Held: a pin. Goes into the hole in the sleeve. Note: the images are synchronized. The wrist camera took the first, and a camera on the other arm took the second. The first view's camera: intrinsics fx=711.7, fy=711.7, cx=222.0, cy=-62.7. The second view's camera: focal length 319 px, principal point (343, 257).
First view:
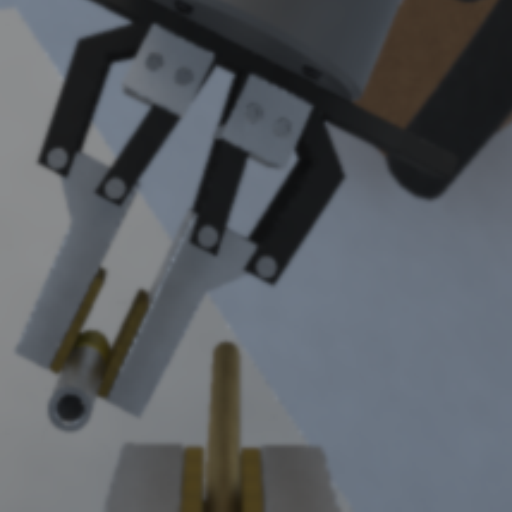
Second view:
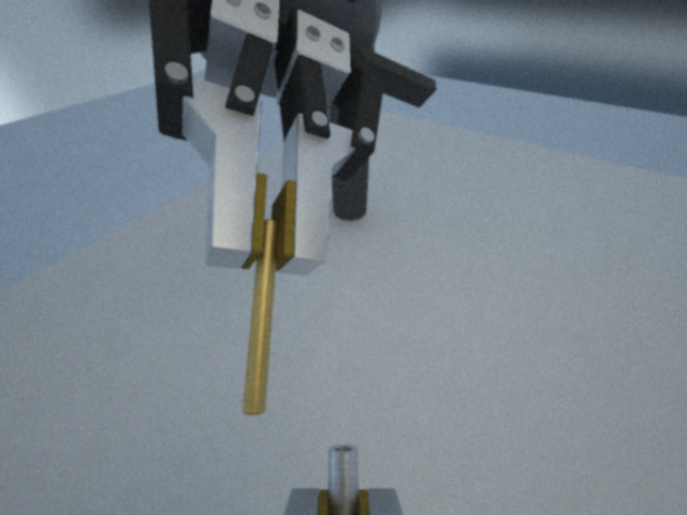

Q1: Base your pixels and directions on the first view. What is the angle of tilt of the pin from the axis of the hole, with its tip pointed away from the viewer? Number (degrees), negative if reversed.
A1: 0
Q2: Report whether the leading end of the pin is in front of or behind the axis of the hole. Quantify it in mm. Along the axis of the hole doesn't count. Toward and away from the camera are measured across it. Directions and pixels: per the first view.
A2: in front, 25 mm
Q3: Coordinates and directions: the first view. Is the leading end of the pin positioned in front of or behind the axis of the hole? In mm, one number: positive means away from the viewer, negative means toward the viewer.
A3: -25
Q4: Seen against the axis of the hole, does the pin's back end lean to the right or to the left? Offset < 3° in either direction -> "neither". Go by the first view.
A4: neither
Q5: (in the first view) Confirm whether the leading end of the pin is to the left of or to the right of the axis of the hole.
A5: right
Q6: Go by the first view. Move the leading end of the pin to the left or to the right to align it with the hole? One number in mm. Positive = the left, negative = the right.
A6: 27
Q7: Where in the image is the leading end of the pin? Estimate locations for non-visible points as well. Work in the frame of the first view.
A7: (226, 354)
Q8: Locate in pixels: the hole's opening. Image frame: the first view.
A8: (69, 409)
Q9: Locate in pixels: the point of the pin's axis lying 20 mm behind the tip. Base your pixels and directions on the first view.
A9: (224, 425)
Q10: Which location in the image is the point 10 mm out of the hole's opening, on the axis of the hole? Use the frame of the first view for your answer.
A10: (57, 442)
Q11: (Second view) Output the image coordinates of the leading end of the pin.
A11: (253, 413)
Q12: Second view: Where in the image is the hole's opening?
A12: (343, 448)
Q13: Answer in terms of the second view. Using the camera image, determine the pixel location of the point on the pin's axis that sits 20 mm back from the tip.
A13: (261, 320)
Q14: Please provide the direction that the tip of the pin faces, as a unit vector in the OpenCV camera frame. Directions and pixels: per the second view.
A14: [-0.01, 0.96, -0.28]
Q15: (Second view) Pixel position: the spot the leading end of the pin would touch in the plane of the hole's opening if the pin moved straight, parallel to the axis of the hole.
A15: (248, 494)
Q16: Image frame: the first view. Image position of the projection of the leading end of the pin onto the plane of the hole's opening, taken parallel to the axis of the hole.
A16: (226, 313)
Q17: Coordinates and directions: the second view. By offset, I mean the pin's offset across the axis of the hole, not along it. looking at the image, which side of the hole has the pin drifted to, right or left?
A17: left
